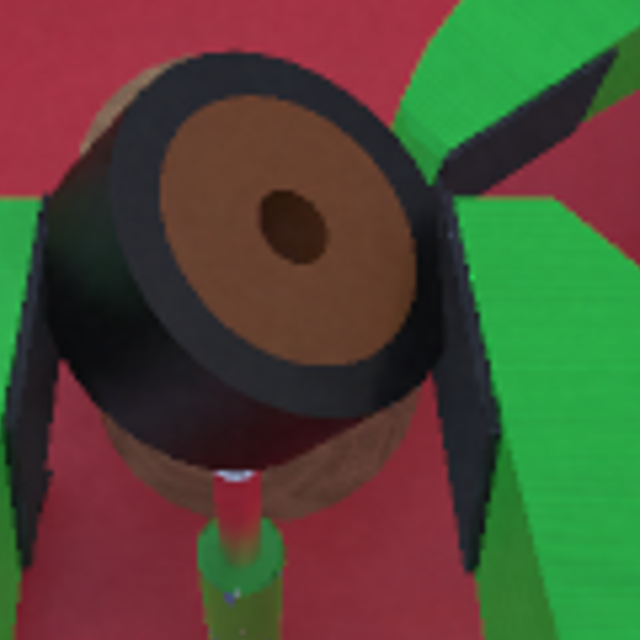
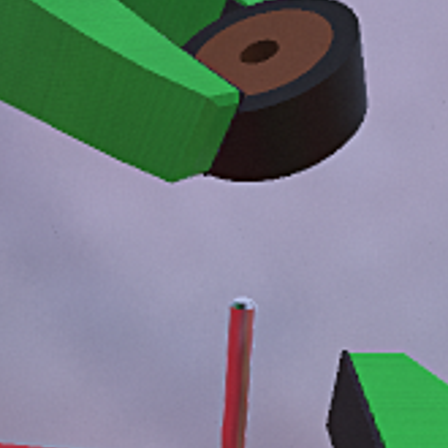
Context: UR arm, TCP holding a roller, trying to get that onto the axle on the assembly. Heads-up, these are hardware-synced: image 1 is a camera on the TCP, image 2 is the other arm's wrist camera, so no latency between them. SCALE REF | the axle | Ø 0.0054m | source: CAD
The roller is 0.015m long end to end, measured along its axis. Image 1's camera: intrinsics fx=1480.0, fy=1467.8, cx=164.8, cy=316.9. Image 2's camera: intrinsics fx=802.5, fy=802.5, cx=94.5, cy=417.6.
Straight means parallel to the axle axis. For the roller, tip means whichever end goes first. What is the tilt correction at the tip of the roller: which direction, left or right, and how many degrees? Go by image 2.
Left, 14°
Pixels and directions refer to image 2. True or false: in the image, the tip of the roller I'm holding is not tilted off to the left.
True
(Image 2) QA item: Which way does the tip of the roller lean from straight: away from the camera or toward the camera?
The tip leans 28° away from the camera.
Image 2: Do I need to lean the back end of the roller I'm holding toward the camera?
No.
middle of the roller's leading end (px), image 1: x=203, y=298
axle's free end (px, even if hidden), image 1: x=235, y=453
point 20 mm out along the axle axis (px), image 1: x=231, y=384
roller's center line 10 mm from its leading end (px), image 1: x=262, y=251
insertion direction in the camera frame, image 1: [0.06, 0.41, 0.91]
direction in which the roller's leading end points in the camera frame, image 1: [-0.47, 0.38, 0.80]
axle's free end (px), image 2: x=242, y=300
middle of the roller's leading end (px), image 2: x=274, y=125
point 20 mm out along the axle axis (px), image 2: x=249, y=199
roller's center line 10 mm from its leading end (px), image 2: x=264, y=76
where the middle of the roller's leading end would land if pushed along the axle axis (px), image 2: x=260, y=300
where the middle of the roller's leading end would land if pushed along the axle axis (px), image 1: x=214, y=428
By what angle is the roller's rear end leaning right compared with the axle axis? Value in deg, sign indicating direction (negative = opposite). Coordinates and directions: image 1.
+31
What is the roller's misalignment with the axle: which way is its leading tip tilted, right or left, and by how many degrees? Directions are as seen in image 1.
Left, 31 degrees
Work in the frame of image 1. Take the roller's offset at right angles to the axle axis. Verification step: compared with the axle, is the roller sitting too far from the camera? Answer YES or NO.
YES
